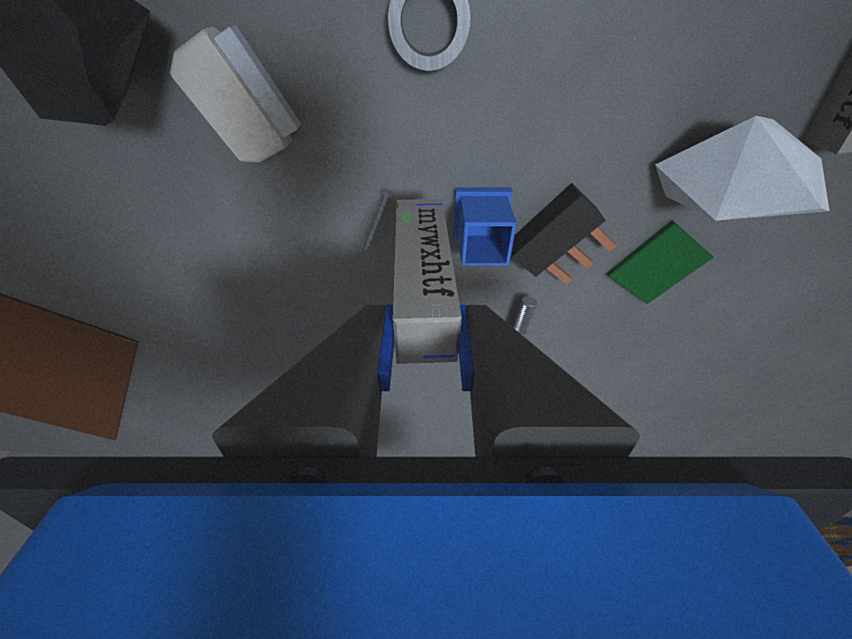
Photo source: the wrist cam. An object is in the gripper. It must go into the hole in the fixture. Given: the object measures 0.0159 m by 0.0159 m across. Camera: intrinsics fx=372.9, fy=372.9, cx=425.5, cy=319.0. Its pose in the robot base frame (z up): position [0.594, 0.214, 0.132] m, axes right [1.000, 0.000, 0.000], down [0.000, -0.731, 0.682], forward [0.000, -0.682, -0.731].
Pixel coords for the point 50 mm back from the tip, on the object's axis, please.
[425, 309]
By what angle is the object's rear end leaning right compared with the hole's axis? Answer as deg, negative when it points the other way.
2
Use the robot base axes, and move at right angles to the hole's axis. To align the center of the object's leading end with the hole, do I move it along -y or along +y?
-y
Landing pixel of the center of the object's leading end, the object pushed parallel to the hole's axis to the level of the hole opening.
[419, 217]
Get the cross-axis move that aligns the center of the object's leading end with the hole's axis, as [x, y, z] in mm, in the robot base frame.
[26.5, -12.0, 0.0]
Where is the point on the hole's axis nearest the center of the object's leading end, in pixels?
[488, 247]
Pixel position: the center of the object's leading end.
[419, 219]
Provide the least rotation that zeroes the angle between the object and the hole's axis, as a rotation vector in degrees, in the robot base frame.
[0, -2, 0]
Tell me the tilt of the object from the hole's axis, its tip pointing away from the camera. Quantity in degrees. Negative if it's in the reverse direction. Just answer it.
-1
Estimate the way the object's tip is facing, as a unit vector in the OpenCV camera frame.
[-0.04, -0.68, 0.73]
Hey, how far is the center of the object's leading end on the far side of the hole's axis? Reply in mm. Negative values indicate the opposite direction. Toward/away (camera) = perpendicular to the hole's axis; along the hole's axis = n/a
-16
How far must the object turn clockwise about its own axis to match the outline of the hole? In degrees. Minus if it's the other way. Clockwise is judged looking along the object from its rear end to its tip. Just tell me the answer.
0
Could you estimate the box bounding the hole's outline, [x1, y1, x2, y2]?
[465, 226, 512, 263]
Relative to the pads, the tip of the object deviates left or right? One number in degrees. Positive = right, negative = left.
-2
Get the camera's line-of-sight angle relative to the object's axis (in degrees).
28°
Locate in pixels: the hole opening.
[487, 245]
